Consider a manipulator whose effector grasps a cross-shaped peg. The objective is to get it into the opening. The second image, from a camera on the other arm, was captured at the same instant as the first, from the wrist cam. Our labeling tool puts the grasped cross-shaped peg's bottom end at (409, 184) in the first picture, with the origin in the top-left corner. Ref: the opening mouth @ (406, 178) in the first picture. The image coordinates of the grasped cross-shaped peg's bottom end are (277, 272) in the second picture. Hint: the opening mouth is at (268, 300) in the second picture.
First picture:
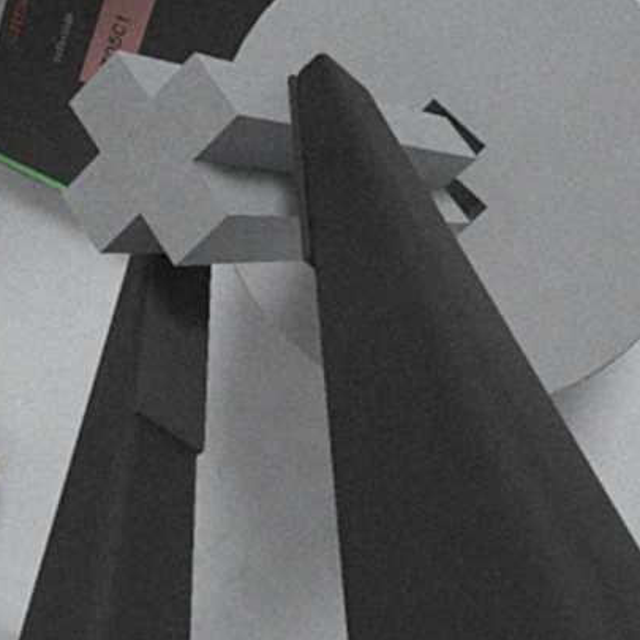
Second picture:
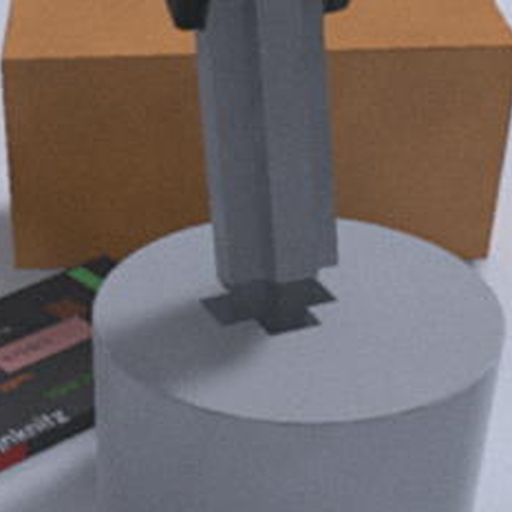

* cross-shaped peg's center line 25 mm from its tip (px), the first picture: (339, 177)
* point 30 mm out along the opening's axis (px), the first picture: (371, 224)
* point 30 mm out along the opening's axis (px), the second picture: (276, 158)
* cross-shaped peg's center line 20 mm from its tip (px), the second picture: (269, 168)
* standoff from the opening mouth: 6 mm
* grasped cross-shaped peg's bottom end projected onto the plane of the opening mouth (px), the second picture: (275, 300)
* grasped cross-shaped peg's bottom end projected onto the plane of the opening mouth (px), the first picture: (415, 176)
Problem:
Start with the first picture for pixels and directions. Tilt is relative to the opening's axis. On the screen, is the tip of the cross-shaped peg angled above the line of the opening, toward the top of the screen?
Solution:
No
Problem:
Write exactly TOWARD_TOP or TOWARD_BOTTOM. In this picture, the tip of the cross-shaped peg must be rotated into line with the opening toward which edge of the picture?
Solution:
TOWARD_TOP
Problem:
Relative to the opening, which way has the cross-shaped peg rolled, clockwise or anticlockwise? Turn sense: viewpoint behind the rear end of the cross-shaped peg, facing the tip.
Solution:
clockwise
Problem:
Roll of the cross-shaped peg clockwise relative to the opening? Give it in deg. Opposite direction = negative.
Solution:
5
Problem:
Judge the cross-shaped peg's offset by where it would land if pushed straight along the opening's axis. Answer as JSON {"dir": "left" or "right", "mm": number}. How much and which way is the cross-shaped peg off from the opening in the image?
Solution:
{"dir": "right", "mm": 1}
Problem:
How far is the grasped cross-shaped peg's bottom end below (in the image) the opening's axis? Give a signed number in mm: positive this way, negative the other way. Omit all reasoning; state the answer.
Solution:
-1
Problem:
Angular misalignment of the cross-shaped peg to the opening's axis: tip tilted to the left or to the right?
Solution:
right
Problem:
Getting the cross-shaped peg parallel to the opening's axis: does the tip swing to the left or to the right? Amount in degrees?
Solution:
14° left
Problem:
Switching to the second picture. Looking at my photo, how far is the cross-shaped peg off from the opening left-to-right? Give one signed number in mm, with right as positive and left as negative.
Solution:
+2 mm
